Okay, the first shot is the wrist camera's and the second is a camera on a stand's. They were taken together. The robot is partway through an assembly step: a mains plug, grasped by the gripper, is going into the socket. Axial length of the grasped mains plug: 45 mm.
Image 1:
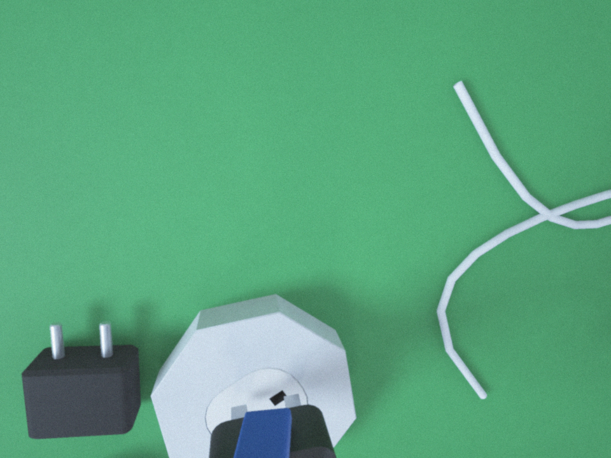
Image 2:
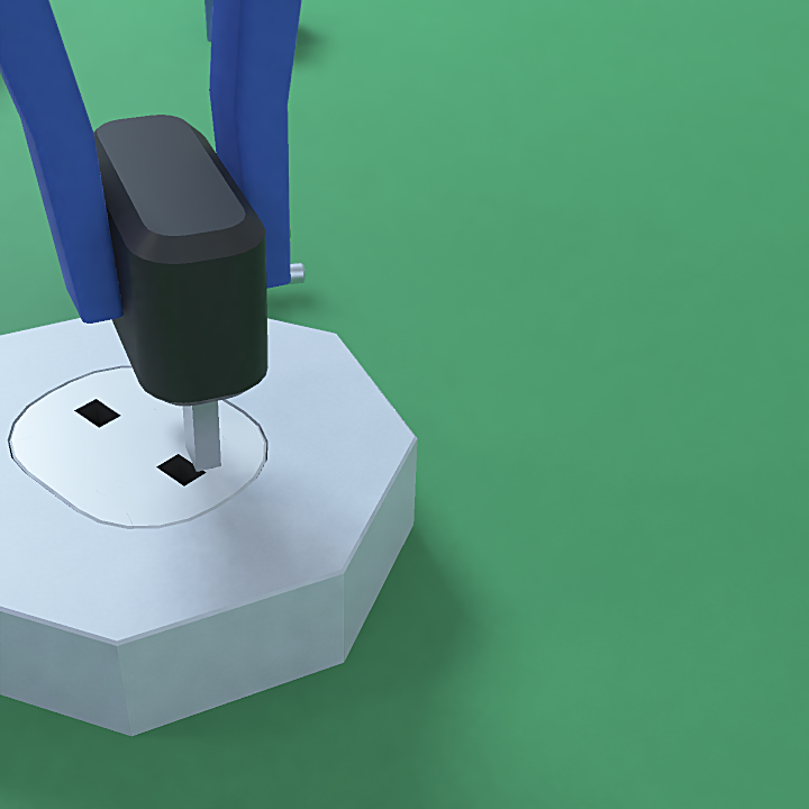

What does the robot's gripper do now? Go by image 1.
Twist the mains plug 25 degrees anticlockwise, as seen from its tail end. Move the mains plug 3.8 mm to the left and 7.6 mm away from the viewer. Then guide it straight in.
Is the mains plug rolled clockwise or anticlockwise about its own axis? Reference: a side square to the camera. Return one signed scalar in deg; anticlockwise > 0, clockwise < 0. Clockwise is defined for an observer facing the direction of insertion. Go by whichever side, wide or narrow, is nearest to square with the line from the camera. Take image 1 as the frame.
3
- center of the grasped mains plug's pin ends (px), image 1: (265, 403)
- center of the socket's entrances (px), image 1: (257, 411)
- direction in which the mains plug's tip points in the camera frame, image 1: [-0.15, -0.20, 0.97]
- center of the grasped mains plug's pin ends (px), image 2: (184, 418)
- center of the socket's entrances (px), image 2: (138, 440)
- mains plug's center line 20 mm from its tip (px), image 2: (177, 317)
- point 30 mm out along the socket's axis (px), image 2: (118, 288)
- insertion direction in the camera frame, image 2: [-0.03, 0.80, 0.60]
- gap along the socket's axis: 5.8 mm
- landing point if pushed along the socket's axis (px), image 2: (187, 446)
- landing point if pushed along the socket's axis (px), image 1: (265, 395)
